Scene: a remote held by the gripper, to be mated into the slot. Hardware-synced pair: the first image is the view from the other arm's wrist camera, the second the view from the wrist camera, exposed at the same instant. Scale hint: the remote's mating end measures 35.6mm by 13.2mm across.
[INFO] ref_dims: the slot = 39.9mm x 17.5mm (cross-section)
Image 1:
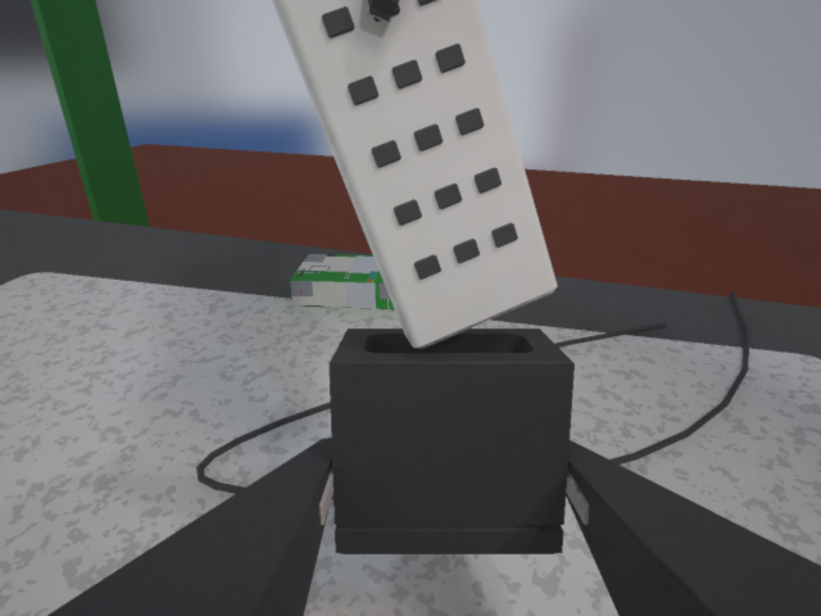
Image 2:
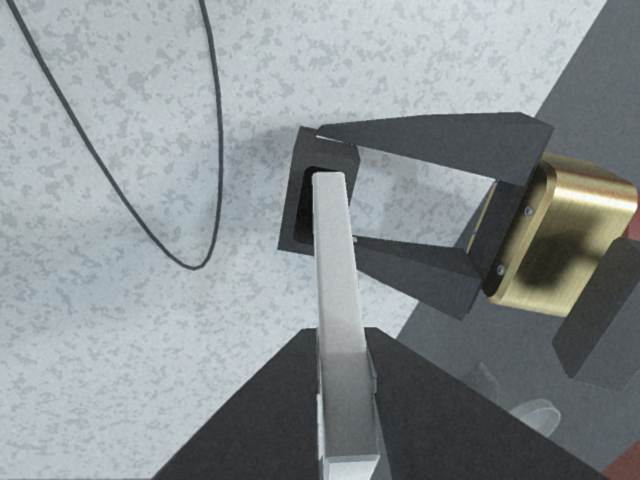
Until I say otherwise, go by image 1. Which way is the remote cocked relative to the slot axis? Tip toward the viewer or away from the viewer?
Away

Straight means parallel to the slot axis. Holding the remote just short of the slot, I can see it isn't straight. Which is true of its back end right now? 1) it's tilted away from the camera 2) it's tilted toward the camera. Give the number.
2

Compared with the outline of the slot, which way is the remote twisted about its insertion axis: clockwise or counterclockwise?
It's twisted counterclockwise.

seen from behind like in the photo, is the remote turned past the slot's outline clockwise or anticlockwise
anticlockwise

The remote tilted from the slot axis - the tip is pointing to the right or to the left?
Right

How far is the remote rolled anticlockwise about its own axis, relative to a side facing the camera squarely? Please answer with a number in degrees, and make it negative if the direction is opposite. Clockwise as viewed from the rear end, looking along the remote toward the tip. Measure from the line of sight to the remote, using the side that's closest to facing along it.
12.9

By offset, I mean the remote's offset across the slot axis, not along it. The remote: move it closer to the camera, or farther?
Farther

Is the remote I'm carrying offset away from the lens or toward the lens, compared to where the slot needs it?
It's offset toward the lens.

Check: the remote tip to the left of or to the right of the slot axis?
Right

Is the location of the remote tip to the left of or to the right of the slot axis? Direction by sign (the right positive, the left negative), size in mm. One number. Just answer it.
7.7

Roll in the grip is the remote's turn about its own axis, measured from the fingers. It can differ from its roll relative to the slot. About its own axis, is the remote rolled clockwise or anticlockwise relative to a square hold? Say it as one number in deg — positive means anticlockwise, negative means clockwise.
0.1
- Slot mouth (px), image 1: (447, 342)
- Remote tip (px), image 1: (480, 314)
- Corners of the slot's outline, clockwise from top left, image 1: (368, 333), (521, 333), (537, 353), (361, 353)
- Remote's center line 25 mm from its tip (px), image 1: (445, 212)
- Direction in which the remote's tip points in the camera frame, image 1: [0.34, 0.89, 0.31]
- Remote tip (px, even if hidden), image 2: (327, 202)
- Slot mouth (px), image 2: (316, 208)
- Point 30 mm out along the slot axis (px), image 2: (314, 237)
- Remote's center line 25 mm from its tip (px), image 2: (331, 244)
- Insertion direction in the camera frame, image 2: [0.01, -0.46, 0.89]
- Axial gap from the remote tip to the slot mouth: 8.0 mm
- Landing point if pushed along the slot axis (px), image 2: (327, 195)
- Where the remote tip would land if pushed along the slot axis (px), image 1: (479, 347)

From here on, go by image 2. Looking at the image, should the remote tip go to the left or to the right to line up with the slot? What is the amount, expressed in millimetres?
5.1 mm left

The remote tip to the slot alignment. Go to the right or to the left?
Left
